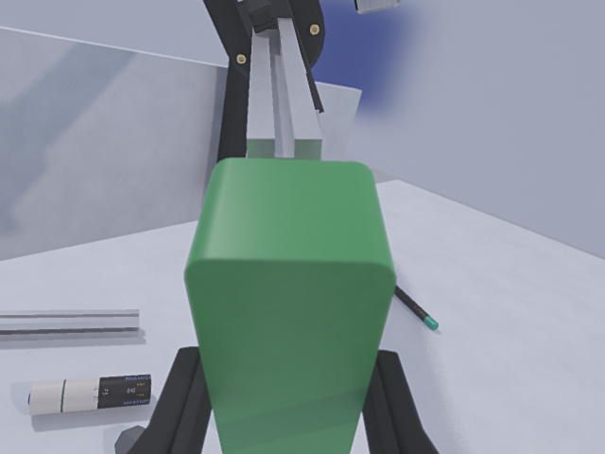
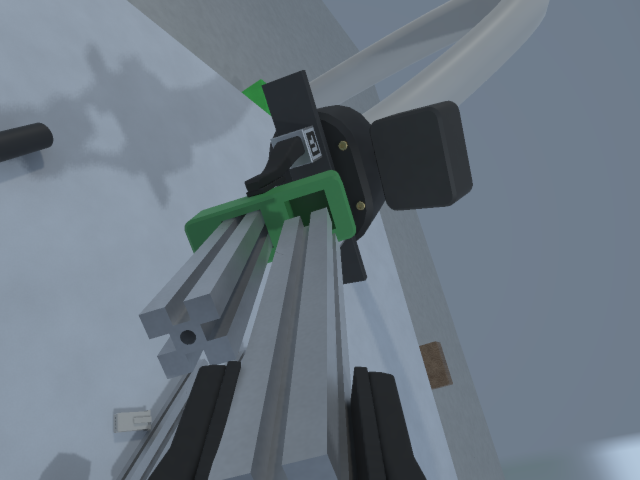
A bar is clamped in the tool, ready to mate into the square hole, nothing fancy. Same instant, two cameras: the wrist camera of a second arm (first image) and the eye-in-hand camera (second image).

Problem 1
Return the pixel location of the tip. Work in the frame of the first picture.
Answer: [284, 171]
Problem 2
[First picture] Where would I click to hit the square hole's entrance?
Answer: [297, 230]
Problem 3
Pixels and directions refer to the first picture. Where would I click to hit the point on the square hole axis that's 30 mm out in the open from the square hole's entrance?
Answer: [298, 143]
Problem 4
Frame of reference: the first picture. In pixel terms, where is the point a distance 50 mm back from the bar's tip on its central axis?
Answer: [276, 86]
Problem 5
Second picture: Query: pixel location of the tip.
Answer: [312, 234]
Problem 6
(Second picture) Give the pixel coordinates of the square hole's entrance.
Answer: [310, 215]
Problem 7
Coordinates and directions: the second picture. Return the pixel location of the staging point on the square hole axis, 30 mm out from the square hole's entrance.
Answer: [309, 234]
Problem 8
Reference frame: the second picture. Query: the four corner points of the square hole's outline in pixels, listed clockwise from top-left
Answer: [283, 201], [324, 189], [336, 228], [296, 240]
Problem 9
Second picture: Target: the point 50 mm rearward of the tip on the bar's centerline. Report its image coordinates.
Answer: [306, 303]
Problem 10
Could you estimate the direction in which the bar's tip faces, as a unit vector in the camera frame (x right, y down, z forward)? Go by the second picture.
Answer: [0.01, -0.34, 0.94]
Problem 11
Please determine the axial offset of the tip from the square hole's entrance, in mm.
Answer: 18 mm
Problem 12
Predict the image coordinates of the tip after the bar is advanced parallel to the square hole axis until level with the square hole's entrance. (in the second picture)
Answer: [312, 222]
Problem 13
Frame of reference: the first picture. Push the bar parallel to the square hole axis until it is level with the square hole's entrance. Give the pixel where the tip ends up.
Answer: [280, 230]
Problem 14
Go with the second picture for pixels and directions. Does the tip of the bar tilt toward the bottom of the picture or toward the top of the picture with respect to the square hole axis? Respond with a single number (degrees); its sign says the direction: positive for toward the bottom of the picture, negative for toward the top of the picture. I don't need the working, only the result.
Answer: -5
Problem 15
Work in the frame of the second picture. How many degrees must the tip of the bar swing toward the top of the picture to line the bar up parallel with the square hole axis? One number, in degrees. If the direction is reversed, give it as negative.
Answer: -5
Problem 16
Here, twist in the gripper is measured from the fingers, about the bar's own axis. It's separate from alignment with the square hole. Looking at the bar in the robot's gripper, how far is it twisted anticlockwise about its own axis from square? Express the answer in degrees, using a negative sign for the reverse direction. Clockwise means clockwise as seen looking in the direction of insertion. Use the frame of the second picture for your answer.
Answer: 22
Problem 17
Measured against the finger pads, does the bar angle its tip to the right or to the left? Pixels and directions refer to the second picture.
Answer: Right
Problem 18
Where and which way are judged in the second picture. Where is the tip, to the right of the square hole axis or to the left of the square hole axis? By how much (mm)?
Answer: Right, 1 mm
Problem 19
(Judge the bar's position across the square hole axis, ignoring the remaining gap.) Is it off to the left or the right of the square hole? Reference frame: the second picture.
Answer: right
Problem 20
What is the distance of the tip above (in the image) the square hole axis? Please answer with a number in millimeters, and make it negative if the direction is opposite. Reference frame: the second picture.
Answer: -3
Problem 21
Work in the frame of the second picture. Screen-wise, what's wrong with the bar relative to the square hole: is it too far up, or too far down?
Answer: It's too far down on the screen.
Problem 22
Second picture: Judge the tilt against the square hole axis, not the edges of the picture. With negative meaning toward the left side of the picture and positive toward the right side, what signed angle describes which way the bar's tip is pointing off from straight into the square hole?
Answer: +2°
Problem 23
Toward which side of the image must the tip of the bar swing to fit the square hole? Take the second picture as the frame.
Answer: Left
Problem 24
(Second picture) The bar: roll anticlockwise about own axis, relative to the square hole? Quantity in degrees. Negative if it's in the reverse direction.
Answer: 1
